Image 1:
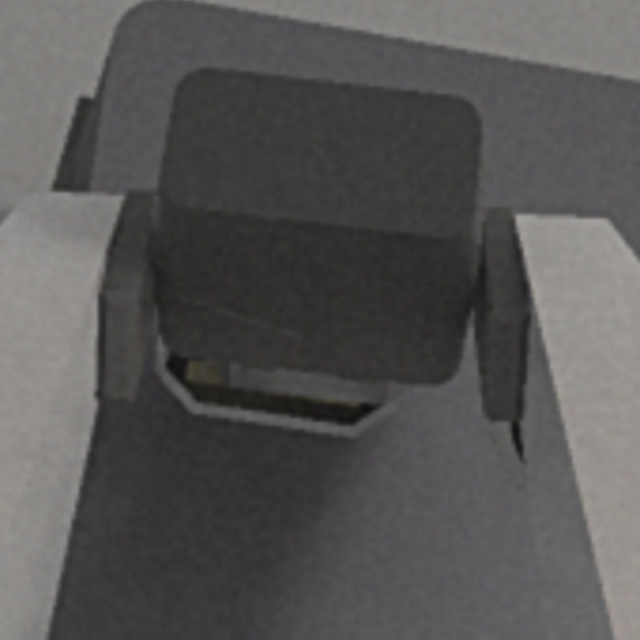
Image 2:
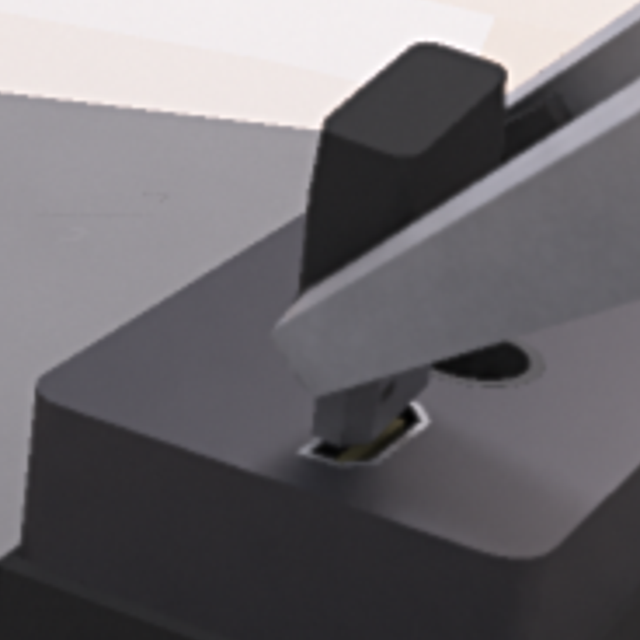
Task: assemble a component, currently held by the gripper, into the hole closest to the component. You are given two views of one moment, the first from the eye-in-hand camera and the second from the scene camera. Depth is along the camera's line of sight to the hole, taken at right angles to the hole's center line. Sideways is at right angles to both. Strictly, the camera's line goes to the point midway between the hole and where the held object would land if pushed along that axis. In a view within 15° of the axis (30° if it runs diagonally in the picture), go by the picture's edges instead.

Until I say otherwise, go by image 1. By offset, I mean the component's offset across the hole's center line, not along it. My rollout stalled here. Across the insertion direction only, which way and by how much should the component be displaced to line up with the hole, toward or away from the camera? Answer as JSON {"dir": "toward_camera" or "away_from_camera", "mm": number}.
{"dir": "toward_camera", "mm": 1.3}
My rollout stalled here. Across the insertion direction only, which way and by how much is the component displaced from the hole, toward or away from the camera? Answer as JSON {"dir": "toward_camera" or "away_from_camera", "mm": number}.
{"dir": "away_from_camera", "mm": 1.3}
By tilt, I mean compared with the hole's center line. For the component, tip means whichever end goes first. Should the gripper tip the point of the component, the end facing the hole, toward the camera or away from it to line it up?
Toward the camera
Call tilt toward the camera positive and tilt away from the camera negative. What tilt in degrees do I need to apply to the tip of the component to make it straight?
+6°
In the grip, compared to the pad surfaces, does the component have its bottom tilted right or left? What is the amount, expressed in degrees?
0°
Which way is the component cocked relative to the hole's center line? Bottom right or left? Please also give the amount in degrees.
10° right
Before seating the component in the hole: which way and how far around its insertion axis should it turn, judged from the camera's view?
counterclockwise 3°
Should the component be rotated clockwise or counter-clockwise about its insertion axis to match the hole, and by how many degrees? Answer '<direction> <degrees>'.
counter-clockwise 3
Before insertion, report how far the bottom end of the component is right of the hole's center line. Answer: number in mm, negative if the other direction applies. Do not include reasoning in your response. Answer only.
1.5
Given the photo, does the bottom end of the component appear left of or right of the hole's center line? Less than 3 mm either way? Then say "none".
none
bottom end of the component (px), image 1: x=311, y=363
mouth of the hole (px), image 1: x=277, y=378
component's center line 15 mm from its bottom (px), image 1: x=316, y=261
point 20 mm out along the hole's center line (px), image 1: x=351, y=237
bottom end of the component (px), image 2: x=376, y=406
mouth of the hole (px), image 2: x=371, y=432
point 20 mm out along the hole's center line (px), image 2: x=412, y=203
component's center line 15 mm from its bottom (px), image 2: x=396, y=252
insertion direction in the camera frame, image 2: [-0.09, 0.83, 0.55]
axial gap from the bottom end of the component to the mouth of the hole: 1.5 mm
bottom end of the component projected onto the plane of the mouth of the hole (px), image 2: x=373, y=422
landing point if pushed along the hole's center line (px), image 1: x=306, y=372
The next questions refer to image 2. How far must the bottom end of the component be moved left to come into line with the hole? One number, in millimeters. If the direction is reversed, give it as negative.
0.0
